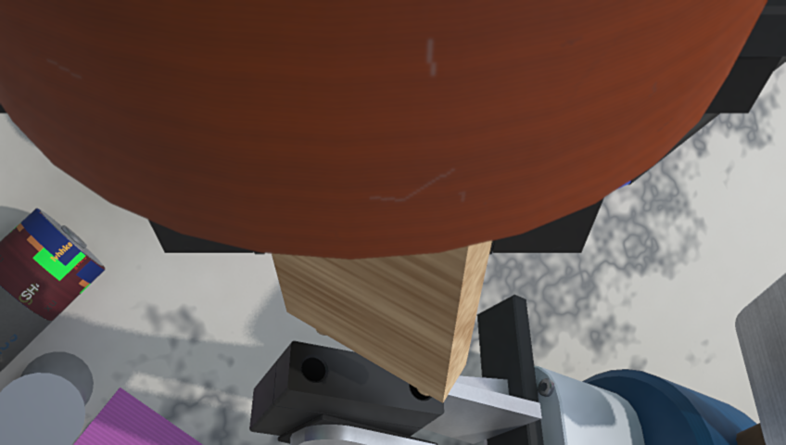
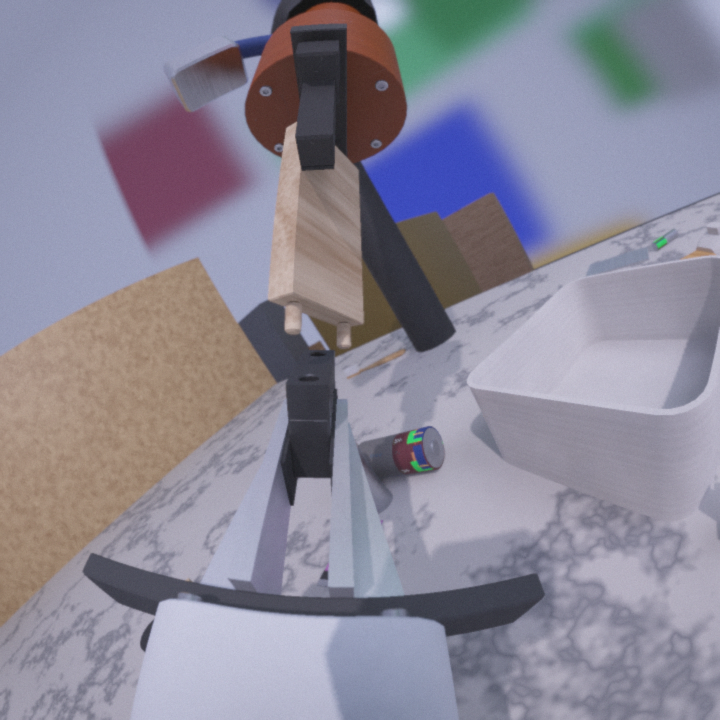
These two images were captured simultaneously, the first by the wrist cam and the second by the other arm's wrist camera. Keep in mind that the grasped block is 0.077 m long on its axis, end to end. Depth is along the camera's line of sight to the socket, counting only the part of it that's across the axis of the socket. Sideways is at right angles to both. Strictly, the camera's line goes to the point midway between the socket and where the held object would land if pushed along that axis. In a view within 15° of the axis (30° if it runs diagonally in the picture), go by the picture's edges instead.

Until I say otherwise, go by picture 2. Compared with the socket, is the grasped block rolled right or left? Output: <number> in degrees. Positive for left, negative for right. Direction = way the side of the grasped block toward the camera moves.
32
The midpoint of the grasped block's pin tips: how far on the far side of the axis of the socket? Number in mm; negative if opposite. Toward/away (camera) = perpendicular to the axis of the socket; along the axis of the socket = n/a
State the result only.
1.3
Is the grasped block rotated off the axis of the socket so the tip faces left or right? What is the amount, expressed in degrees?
Left, 1 degree
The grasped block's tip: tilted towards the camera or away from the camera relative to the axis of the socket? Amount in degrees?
Towards, 25 degrees
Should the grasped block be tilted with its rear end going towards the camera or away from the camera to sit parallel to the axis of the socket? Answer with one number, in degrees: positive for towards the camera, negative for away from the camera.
25
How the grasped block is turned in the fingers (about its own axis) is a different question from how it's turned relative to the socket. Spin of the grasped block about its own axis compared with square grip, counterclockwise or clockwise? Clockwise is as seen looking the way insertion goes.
Clockwise
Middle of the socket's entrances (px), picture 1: (369, 378)
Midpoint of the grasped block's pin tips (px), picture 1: (375, 355)
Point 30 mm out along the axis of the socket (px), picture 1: (435, 318)
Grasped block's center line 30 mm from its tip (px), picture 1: (371, 286)
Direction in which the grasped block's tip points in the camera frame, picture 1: [0.00, 0.55, 0.84]
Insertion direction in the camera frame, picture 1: [-0.42, 0.51, 0.75]
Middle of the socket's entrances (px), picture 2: (314, 364)
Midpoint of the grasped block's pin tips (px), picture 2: (321, 341)
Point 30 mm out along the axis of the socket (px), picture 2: (312, 260)
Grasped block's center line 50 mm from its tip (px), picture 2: (323, 200)
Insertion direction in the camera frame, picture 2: [-0.01, 0.96, 0.27]
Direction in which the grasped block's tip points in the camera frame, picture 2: [0.03, 0.99, -0.17]
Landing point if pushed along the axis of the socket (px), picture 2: (321, 362)
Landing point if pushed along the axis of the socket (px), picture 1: (362, 367)
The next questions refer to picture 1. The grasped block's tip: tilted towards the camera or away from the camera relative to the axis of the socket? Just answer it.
Away
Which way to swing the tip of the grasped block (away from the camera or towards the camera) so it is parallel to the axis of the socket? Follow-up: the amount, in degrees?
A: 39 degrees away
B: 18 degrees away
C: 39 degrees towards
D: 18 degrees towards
D
